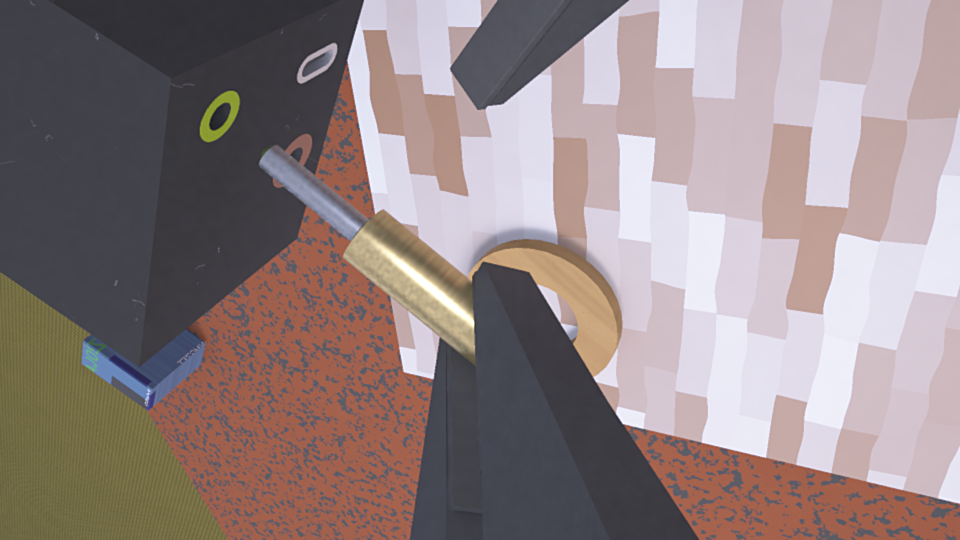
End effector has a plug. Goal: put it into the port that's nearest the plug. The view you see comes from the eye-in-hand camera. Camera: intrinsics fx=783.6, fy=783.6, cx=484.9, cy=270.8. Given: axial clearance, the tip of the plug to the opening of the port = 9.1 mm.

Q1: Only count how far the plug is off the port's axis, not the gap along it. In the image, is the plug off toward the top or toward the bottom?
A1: Bottom
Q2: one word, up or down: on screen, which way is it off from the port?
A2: down
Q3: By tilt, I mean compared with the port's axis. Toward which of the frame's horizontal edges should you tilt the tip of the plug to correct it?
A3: Toward the bottom edge
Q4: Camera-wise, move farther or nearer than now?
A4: Farther
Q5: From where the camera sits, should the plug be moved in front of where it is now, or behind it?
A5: behind
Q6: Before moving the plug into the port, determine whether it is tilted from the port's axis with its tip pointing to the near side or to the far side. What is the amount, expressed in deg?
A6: Near side, 5 degrees
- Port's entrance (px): (220, 116)
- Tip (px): (265, 153)
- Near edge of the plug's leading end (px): (262, 151)
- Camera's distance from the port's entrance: 12.1 cm
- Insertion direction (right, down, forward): [-0.84, -0.53, 0.09]
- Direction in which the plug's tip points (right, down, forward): [-0.78, -0.63, 0.02]
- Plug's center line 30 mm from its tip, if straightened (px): (443, 267)
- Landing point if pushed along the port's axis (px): (213, 120)
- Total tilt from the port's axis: 8 degrees
